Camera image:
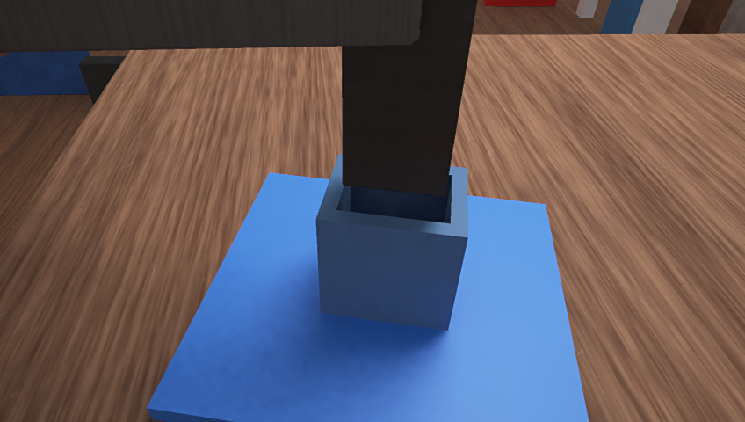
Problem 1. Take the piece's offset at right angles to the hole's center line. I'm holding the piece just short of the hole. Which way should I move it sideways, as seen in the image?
Right.
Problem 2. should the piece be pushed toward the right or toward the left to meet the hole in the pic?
toward the right
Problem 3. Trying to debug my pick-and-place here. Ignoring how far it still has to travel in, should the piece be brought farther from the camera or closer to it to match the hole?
Farther
